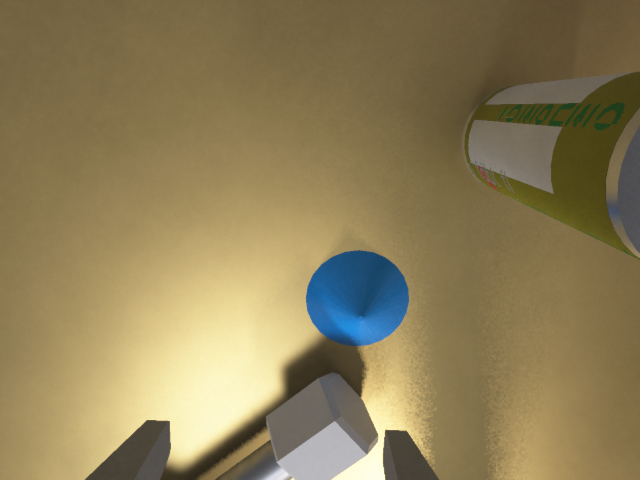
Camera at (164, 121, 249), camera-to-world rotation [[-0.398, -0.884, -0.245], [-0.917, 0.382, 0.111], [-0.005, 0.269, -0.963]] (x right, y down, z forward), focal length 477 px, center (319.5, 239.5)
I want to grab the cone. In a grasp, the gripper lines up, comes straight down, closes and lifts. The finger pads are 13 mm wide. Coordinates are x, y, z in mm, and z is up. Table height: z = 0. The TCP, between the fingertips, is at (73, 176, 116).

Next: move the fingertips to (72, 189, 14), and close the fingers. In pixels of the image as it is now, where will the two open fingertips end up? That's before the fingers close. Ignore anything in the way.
(208, 319) and (338, 325)

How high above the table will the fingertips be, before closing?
14 mm

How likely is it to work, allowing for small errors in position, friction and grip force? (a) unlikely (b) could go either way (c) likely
a

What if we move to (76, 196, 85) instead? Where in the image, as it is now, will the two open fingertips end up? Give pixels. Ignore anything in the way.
(147, 394) and (324, 401)

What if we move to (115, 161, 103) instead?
(163, 293) and (376, 302)

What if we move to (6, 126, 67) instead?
(374, 442) and (529, 448)

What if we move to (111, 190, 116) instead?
(74, 355) and (298, 364)

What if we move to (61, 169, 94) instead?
(219, 416) and (405, 424)

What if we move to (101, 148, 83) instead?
(228, 293) and (415, 301)
